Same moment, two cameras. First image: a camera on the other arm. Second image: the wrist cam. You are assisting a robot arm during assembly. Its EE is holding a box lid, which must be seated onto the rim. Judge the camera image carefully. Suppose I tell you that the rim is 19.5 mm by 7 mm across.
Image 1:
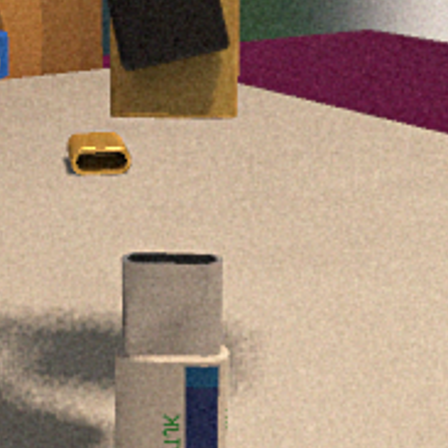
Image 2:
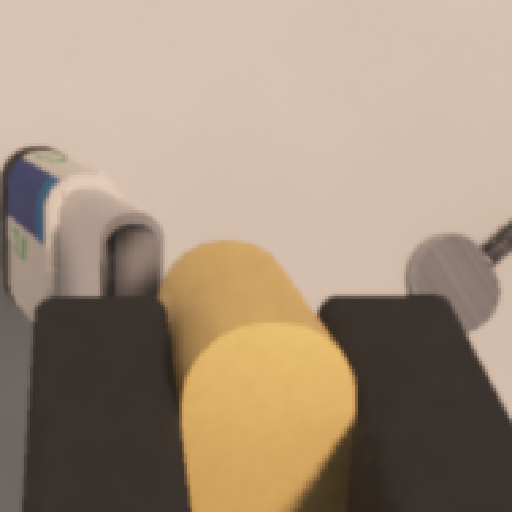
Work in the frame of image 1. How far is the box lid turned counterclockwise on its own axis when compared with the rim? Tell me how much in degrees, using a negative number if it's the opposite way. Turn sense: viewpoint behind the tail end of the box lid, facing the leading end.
0
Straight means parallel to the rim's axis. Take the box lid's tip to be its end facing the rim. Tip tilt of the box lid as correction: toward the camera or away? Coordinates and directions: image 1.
As correction, the tip should be tilted 14° away from the camera.
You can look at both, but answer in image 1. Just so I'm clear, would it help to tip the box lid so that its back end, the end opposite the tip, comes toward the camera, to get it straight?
Yes
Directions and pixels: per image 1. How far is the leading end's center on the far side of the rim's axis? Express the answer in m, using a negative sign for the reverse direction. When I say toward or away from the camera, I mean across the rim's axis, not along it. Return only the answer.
-0.0001
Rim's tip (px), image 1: [172, 258]
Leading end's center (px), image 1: [173, 117]
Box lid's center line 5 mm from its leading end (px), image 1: [173, 90]
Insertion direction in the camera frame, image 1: [-0.01, 0.96, 0.28]
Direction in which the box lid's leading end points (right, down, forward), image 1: [-0.01, 1.00, 0.04]
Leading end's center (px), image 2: [221, 375]
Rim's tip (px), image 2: [131, 304]
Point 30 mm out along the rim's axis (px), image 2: [229, 383]
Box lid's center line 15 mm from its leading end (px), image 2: [241, 433]
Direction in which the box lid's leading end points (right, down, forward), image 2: [0.02, -0.37, 0.93]
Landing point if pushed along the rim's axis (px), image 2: [132, 304]
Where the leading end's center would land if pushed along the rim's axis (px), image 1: [172, 258]
